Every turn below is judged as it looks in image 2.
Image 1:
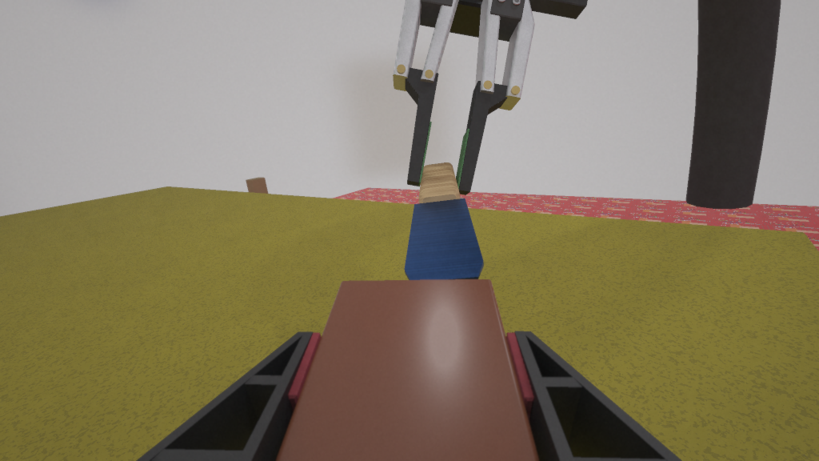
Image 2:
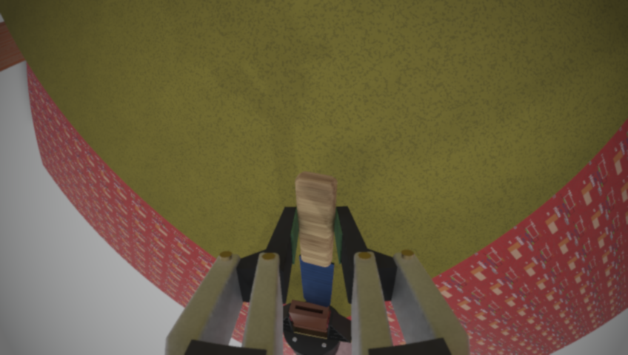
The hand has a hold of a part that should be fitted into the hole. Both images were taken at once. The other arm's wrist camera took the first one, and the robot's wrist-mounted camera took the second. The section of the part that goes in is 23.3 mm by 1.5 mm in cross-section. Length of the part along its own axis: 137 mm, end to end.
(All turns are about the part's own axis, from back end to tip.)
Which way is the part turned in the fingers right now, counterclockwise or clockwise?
Clockwise

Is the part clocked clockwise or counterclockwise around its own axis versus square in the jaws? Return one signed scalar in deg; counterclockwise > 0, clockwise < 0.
-18
